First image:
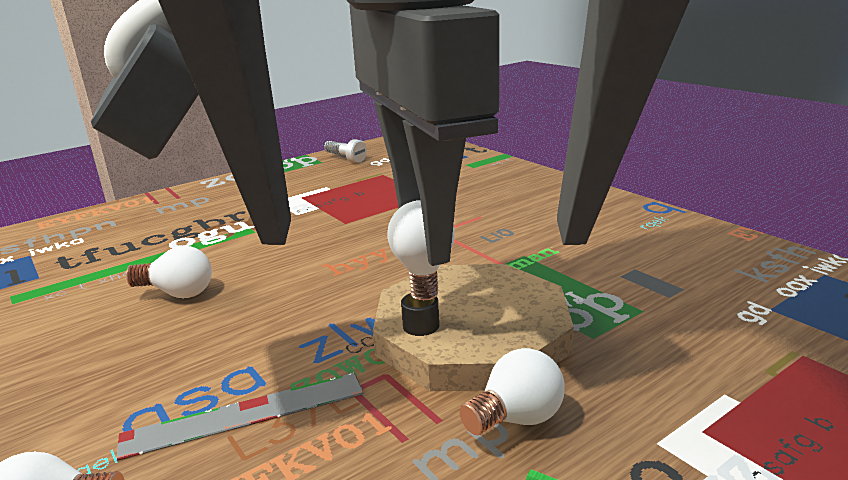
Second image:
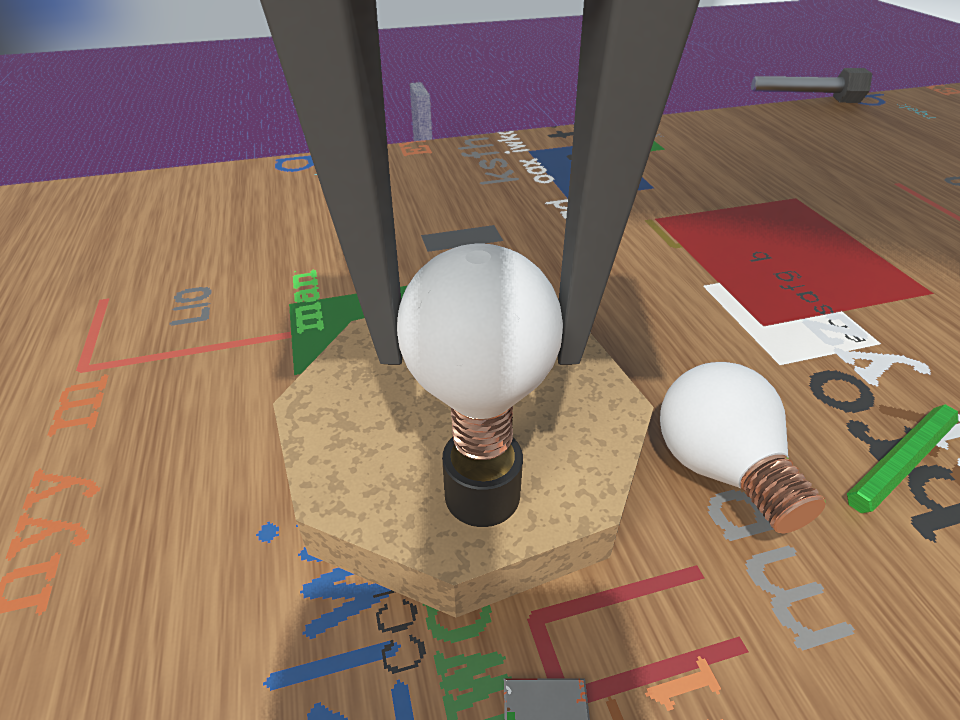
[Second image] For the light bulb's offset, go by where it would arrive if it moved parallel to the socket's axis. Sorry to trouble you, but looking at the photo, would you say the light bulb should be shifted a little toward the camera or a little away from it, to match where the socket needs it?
toward
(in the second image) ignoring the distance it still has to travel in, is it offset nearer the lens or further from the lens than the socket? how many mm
further from the lens, 3 mm
